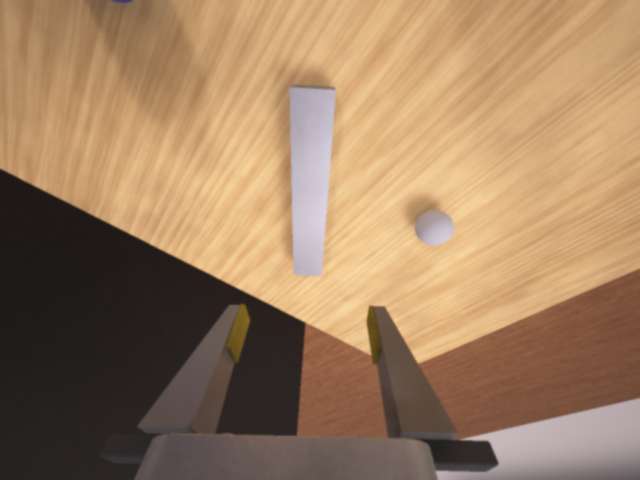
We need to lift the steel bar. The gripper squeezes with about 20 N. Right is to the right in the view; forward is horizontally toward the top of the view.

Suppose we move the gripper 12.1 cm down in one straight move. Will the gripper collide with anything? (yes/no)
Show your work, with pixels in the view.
Path of the gripper's tip: (307, 312) to (315, 201)
Height above the table: 14.0 cm to 1.9 cm
Nothing is in the way.
Answer: no

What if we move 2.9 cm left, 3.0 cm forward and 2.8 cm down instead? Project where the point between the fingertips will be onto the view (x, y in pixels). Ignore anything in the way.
(253, 232)

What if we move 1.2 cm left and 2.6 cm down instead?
(290, 275)

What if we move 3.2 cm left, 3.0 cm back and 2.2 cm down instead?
(262, 312)

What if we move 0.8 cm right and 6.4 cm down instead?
(324, 237)
